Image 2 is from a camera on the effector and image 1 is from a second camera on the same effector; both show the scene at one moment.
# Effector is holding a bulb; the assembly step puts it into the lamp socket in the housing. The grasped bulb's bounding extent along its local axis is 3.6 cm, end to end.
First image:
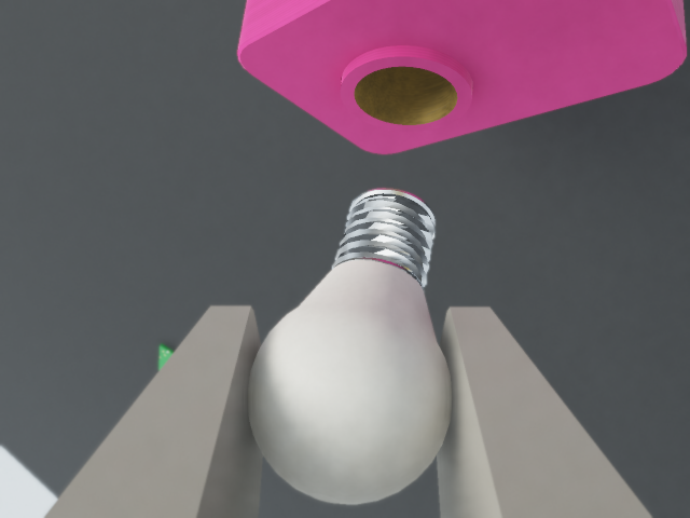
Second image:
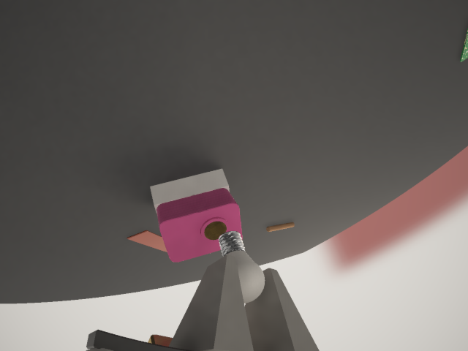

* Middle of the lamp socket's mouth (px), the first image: (405, 98)
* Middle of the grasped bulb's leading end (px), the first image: (393, 216)
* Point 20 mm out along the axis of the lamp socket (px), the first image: (392, 245)
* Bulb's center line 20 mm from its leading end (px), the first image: (361, 347)
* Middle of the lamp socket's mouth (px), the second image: (215, 230)
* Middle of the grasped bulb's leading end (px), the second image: (229, 236)
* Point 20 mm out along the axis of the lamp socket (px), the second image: (226, 253)
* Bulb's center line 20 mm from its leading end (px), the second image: (238, 270)
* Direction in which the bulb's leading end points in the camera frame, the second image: [-0.24, -0.71, 0.66]
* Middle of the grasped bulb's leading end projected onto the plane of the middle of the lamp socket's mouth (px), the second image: (221, 221)
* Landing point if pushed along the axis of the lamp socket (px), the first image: (401, 124)
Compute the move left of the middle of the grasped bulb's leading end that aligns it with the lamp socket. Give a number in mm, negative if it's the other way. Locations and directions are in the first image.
0
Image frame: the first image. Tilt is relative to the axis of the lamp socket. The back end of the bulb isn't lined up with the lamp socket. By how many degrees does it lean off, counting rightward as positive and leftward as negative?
-6.8°
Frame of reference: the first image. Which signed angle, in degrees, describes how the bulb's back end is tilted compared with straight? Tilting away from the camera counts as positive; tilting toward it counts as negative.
-19.7°
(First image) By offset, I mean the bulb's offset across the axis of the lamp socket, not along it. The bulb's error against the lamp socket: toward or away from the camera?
Away
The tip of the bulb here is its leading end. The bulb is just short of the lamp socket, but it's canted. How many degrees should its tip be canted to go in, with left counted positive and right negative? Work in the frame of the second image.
+10.4°
